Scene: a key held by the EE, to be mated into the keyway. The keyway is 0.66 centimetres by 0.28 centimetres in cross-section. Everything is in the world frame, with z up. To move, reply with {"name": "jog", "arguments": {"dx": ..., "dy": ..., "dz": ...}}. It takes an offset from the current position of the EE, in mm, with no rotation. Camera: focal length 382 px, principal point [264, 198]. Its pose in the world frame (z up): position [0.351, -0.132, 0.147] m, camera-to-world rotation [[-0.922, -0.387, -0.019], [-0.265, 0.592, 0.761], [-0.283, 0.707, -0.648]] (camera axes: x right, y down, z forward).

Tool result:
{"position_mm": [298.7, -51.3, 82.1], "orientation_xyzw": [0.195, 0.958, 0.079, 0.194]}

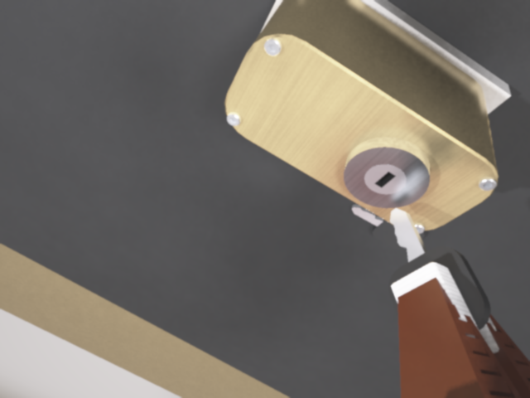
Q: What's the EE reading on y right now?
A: -51.3 mm
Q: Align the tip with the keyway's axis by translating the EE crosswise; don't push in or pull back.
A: {"name": "jog", "arguments": {"dx": 8.4, "dy": -8.3, "dz": 0.0}}
